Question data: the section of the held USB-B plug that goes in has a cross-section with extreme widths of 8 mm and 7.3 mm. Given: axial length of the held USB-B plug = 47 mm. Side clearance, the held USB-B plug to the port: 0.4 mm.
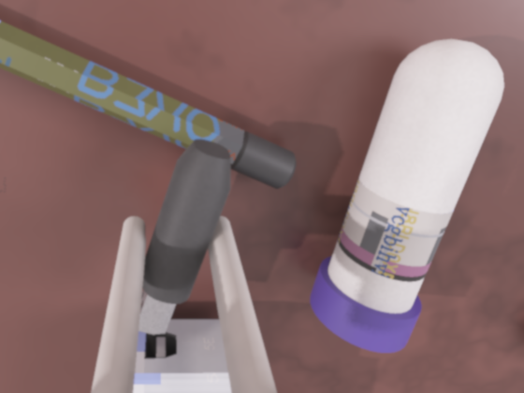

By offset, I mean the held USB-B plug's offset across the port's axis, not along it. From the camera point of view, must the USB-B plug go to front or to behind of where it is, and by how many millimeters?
To behind, 2.4 mm
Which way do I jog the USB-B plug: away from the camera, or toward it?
away
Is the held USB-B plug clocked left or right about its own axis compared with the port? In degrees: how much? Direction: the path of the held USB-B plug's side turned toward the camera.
0°
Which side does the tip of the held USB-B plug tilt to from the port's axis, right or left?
Left
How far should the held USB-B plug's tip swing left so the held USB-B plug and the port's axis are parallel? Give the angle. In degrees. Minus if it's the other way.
-17
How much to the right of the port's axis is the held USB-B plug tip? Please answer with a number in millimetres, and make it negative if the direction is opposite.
-2.5
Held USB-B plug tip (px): x=150, y=321
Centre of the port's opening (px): x=160, y=344
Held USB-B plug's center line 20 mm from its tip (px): x=174, y=254
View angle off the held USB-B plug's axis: 49°
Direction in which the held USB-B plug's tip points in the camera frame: [-0.29, 0.91, 0.30]
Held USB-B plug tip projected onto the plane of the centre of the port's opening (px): x=151, y=352
